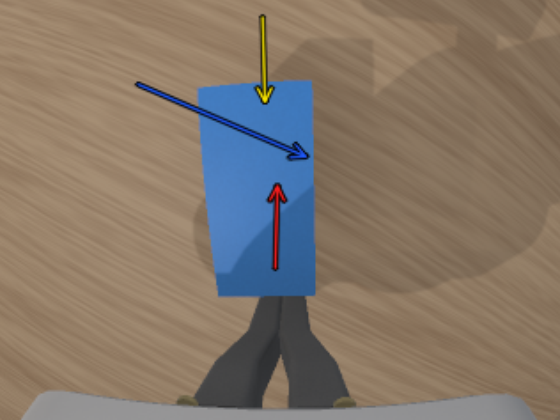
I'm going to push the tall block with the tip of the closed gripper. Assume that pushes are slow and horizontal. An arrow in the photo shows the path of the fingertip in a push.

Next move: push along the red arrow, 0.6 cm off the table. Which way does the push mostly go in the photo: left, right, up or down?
up

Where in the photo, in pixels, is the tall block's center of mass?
[272, 170]

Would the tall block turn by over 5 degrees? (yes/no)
no
